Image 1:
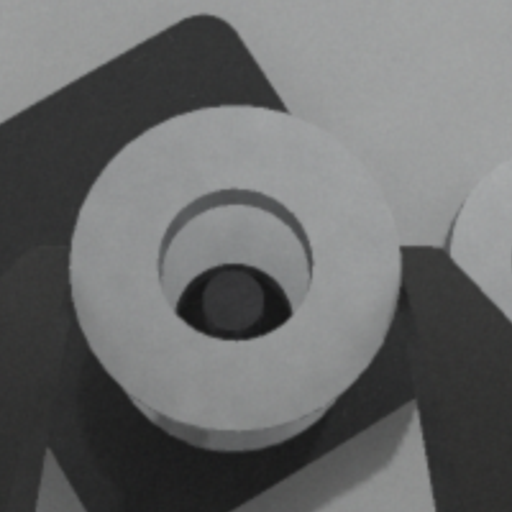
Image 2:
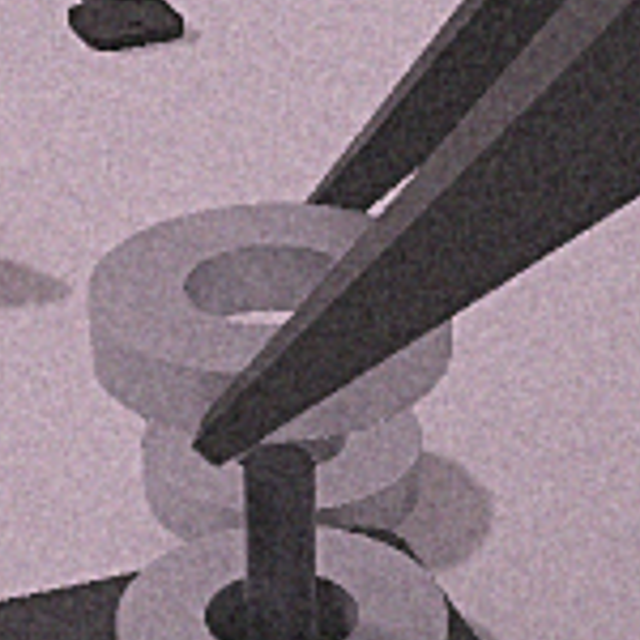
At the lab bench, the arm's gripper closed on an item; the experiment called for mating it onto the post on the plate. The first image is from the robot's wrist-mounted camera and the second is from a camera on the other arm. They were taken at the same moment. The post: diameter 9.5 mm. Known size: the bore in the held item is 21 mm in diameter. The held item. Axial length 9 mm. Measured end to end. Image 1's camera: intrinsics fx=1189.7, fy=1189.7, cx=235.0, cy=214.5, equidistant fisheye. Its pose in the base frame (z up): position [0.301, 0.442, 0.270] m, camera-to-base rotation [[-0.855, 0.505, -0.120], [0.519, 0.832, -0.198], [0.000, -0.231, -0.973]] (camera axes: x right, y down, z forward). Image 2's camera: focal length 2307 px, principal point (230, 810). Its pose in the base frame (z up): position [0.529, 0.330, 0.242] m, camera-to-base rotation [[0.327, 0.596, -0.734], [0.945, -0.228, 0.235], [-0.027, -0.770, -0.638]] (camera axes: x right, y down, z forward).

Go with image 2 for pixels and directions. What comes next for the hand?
It's lined up and straight, so push it straight on.

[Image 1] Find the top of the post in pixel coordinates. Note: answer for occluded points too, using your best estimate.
(233, 300)

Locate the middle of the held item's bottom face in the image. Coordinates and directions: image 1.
(235, 276)

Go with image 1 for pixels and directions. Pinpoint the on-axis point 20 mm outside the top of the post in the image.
(233, 277)

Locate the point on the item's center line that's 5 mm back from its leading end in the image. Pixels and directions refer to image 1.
(235, 269)

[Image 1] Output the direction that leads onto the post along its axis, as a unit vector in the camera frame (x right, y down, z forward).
[0.00, 0.23, 0.97]

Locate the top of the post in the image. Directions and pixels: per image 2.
(279, 463)

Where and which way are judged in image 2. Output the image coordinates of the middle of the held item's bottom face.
(271, 350)

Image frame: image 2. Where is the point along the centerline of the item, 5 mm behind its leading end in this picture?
(270, 314)

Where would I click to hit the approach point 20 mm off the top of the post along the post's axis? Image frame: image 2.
(277, 323)

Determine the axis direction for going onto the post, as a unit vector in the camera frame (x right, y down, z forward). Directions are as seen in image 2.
[0.03, 0.77, 0.64]

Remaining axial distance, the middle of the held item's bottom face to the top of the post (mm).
16 mm

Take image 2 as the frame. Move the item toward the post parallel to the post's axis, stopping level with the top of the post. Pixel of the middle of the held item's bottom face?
(273, 461)

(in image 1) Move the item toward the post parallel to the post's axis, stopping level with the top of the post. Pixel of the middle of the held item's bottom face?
(235, 295)
